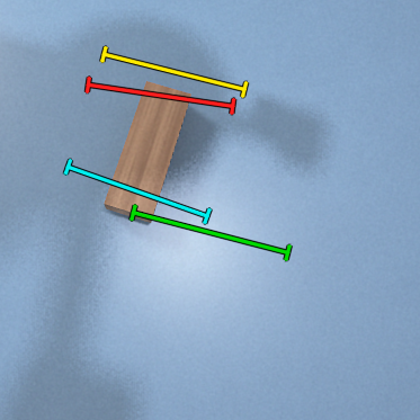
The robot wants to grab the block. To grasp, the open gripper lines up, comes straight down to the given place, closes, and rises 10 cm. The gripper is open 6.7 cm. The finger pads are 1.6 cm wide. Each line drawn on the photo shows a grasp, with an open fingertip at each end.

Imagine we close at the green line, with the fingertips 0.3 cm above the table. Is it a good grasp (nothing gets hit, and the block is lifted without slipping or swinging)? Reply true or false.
false
